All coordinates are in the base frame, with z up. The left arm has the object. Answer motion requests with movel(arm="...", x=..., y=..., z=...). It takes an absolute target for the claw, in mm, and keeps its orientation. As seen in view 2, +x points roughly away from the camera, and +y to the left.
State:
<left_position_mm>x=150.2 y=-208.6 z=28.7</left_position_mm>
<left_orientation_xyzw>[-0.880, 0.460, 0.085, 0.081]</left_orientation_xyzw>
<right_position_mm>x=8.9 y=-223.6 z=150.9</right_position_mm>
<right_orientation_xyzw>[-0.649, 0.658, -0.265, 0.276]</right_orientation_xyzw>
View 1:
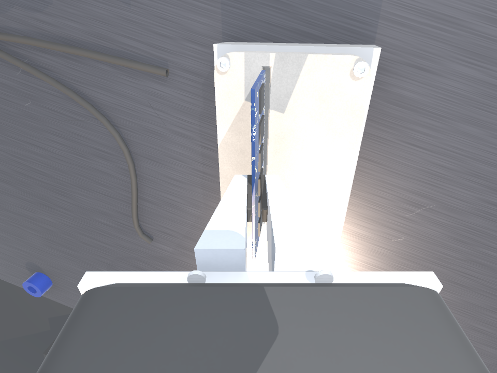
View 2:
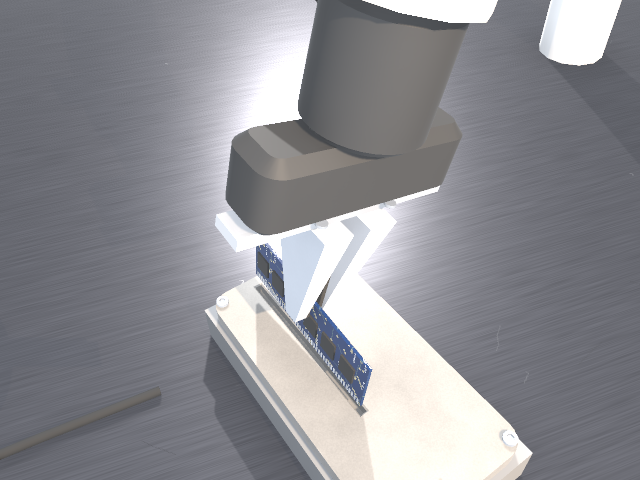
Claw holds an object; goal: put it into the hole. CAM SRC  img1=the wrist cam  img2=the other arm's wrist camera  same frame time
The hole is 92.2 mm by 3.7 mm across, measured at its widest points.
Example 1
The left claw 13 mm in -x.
movel(arm="left", x=137.2, y=-208.6, z=28.7)
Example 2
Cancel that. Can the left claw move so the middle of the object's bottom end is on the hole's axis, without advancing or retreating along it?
movel(arm="left", x=148.8, y=-208.9, z=28.7)
